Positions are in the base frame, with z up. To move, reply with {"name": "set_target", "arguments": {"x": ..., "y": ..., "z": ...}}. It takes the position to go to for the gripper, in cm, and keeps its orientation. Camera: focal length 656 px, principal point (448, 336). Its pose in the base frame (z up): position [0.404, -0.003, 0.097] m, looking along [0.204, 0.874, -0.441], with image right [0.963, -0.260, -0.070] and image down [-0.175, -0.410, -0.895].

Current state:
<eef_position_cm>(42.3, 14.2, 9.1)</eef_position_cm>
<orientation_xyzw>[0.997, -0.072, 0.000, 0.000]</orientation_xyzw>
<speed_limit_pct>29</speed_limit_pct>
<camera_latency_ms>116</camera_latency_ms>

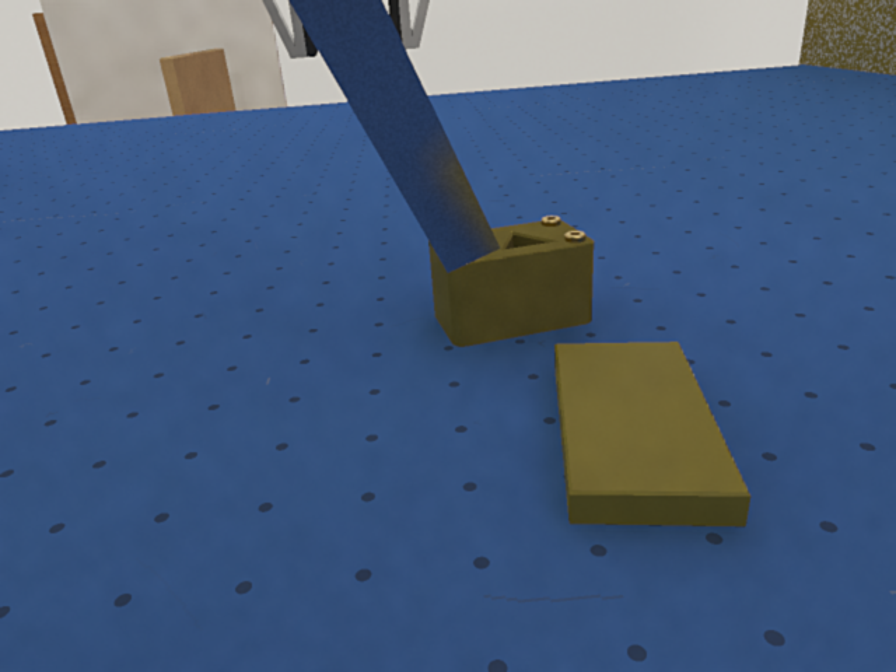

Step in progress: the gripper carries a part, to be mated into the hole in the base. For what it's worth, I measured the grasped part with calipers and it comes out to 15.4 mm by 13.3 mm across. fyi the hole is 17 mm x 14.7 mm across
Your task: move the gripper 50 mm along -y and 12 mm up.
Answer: {"name": "set_target", "arguments": {"x": 42.3, "y": 9.2, "z": 10.3}}
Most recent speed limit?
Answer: 29%
